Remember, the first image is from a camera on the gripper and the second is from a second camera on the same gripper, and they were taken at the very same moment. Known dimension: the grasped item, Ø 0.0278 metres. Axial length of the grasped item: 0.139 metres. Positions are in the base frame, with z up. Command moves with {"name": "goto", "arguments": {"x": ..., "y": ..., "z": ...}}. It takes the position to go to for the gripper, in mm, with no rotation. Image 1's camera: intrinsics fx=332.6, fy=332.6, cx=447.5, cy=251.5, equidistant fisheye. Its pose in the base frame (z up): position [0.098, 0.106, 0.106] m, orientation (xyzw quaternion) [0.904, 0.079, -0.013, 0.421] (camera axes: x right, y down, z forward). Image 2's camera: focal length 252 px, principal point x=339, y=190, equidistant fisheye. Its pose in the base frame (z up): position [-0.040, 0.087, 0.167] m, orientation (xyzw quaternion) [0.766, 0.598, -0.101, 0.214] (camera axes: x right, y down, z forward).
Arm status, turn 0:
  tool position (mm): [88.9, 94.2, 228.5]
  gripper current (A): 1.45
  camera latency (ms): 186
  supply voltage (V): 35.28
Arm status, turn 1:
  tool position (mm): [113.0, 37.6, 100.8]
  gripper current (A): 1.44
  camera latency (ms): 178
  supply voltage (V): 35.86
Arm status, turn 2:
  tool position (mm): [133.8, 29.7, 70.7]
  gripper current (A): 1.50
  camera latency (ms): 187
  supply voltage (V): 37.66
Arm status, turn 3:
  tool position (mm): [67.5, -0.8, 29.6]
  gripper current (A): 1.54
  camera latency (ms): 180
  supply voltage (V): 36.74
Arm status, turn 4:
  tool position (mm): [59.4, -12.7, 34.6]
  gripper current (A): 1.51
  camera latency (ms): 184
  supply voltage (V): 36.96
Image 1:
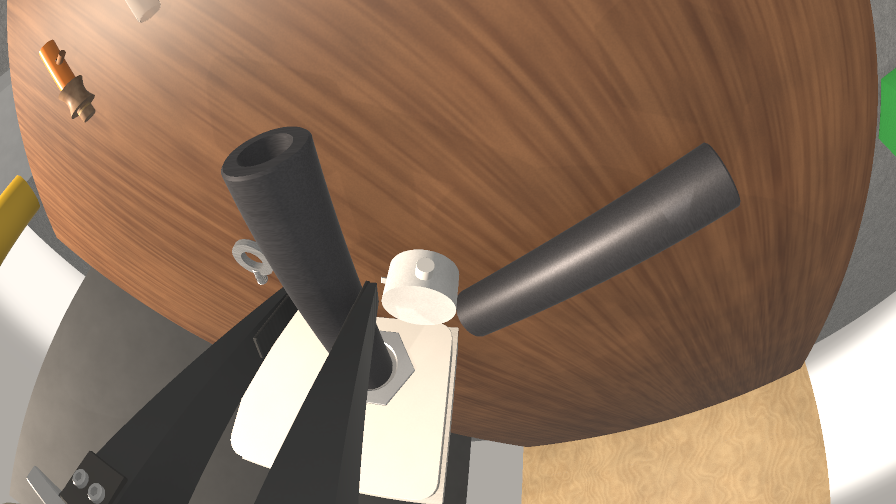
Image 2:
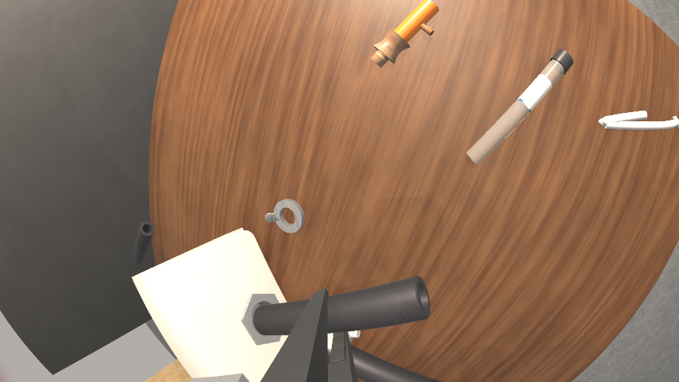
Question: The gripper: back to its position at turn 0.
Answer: {"name": "goto", "arguments": {"x": 88.9, "y": 94.2, "z": 228.5}}
